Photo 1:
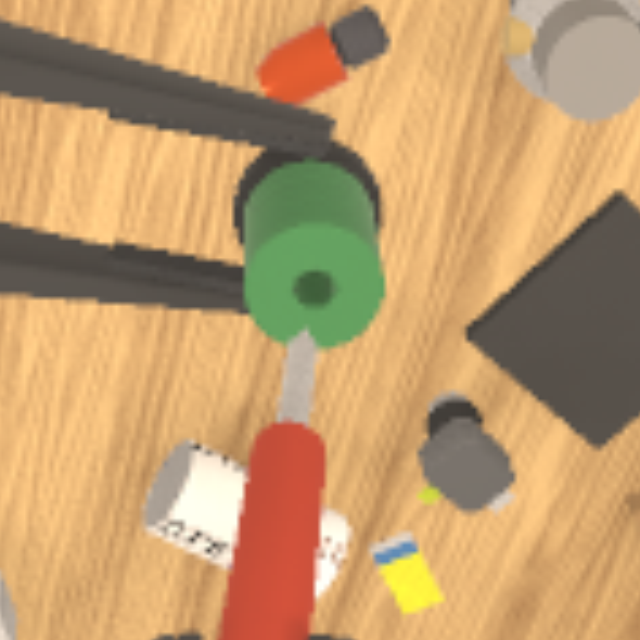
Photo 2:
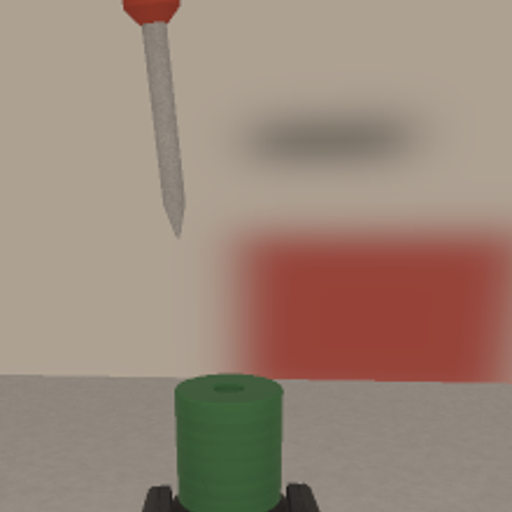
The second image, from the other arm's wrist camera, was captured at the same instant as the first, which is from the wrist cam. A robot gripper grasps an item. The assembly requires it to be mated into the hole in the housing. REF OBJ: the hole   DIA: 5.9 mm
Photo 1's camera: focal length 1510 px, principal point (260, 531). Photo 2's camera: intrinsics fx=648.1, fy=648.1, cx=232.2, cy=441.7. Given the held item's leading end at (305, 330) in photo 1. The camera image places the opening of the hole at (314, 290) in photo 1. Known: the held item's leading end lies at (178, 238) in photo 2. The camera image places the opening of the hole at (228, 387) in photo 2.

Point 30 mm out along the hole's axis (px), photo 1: (324, 404)
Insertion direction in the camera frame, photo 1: [-0.01, -0.60, 0.80]
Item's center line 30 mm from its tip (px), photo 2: (153, 22)
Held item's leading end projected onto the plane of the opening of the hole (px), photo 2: (183, 393)
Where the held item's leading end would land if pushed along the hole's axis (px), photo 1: (298, 236)
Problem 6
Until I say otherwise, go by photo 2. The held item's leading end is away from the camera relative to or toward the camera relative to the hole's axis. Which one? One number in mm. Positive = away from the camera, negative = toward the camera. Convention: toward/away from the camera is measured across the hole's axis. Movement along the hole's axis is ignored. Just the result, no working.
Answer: -3
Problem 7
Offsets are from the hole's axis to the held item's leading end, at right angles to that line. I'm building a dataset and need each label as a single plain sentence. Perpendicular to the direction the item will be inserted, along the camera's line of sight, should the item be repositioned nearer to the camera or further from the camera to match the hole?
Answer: It should be repositioned further from the camera.
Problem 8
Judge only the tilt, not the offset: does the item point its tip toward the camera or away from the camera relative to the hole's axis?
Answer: Away
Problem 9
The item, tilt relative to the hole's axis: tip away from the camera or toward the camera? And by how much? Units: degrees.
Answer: Away, 6°
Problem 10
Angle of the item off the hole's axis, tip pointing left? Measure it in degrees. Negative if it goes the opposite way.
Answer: -5
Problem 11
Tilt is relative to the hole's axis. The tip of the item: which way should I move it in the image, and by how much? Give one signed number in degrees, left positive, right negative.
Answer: 5°
